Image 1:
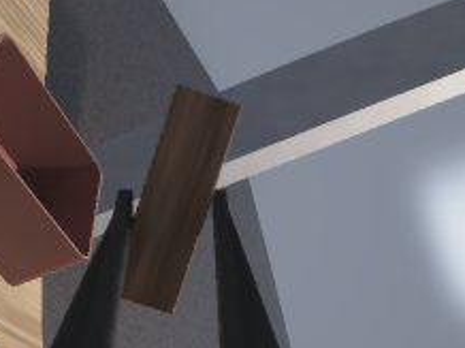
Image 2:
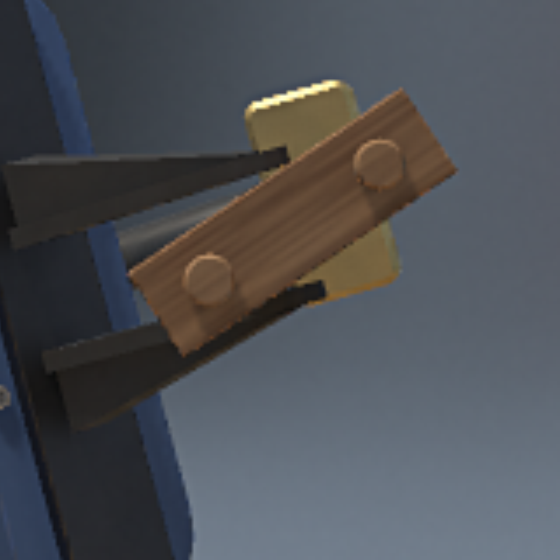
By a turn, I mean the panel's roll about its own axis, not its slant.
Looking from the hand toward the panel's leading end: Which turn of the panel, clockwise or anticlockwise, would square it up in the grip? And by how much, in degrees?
18.2 deg anticlockwise
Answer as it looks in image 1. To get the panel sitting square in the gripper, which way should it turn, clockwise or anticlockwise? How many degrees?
18.2 deg anticlockwise
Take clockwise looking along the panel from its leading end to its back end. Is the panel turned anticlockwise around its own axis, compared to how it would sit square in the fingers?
yes
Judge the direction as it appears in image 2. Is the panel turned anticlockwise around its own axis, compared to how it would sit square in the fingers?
yes
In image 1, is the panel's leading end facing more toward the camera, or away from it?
away
